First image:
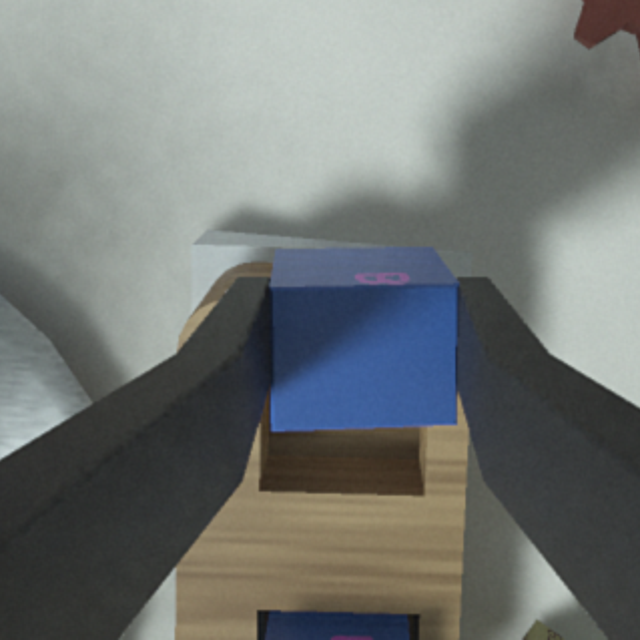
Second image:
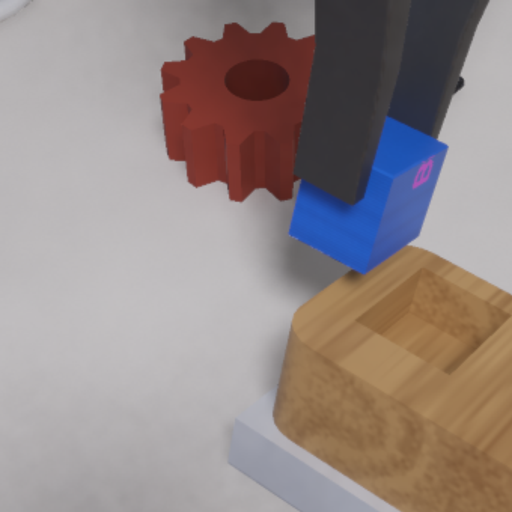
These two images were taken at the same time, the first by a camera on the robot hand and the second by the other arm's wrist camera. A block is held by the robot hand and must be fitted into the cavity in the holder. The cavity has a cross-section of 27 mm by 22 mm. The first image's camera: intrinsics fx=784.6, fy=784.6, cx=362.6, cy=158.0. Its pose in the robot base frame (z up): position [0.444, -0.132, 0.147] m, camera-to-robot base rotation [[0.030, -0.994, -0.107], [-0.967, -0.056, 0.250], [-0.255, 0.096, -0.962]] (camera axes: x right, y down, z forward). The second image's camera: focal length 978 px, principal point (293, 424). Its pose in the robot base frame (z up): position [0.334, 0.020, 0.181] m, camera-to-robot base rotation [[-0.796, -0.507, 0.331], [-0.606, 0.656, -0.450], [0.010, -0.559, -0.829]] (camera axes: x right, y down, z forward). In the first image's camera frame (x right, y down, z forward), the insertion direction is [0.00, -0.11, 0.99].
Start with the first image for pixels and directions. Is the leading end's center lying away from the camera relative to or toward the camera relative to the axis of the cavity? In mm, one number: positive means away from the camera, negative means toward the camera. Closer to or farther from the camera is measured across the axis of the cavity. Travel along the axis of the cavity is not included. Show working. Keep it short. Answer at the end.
The first image: leading end at (354, 306), cavity at (343, 429)
The second image: leading end at (354, 237), cavity at (435, 317)
Let g be the gap along the axis, d the offset away from the first image's camera, and s the offset to the right in the first image
s ≈ 0.8 mm
In the first image it looks -17.3 mm out along the axis: 0.43 g + 0.9 d - 0.01 s = -17.3
In the second image it looks 10.6 mm out along the axis: 0.82 g - 0.2 d + 0.54 s = 10.6
Solving: g = 6.9 mm, d = -22.5 mm
Answer: -22.5
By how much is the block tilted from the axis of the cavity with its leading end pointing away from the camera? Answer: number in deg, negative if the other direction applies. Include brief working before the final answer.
If it were straight, the block would be seen about 17° from end-on
It's seen about 17° from end-on
Its tail end leans 17 - 17 = 0°
Answer: 0
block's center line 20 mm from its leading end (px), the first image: (364, 354)
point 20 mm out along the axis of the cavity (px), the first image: (340, 495)
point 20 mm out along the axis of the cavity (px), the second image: (463, 234)
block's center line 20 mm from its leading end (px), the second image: (380, 146)
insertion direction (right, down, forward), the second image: [-0.16, 0.71, 0.69]
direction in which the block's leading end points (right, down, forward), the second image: [-0.21, 0.74, 0.64]
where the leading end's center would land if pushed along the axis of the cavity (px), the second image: (347, 265)
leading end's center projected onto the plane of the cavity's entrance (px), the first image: (354, 293)
